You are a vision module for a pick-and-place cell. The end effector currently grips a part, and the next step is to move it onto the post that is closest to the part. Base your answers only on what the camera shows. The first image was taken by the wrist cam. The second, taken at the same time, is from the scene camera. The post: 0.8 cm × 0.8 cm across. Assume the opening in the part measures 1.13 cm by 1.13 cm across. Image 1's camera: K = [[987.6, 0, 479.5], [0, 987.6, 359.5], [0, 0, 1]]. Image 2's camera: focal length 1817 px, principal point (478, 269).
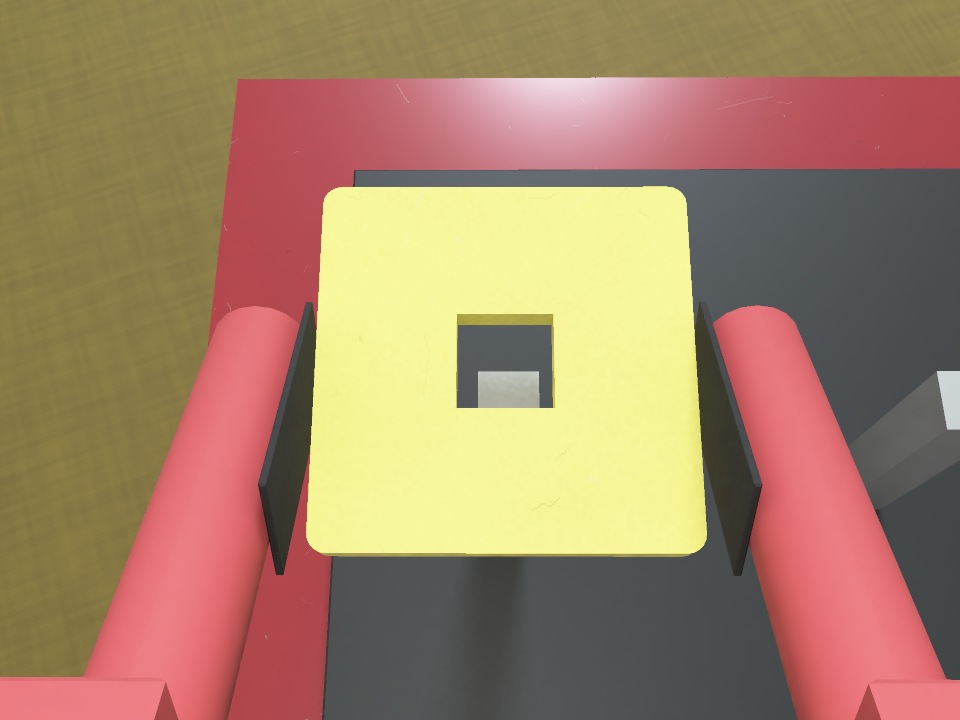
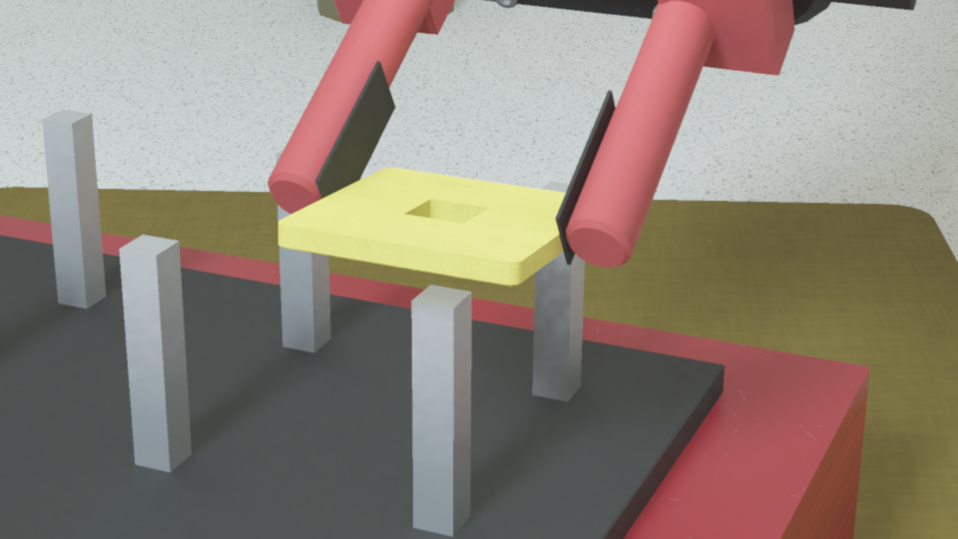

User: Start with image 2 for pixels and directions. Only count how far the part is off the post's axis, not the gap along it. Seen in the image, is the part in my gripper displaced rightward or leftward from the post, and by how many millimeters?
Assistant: Rightward, 0.7 mm
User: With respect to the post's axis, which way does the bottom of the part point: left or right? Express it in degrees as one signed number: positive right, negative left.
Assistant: -2
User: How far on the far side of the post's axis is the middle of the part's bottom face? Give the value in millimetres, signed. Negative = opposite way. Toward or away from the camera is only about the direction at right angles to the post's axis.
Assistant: 0.0
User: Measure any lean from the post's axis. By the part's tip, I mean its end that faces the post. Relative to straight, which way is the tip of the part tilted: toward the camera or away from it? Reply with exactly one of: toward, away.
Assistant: toward
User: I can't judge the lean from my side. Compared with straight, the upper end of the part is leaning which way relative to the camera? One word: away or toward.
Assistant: away
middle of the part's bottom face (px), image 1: (504, 369)
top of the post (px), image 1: (508, 400)
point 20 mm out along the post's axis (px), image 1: (511, 341)
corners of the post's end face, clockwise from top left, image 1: (478, 371), (538, 371), (539, 429), (477, 429)
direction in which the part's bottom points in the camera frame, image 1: [0.01, 0.28, 0.96]
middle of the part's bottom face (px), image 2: (446, 233)
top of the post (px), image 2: (441, 296)
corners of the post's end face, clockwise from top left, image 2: (411, 300), (430, 284), (471, 291), (453, 308)
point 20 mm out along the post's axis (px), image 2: (441, 189)
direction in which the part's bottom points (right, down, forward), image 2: [-0.04, 0.95, 0.30]
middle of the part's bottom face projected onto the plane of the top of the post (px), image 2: (446, 296)
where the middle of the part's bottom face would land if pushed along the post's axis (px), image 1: (503, 402)
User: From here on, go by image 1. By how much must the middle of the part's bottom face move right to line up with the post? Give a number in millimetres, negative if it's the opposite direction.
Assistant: +0.6
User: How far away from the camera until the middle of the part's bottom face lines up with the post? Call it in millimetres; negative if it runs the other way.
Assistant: +0.4
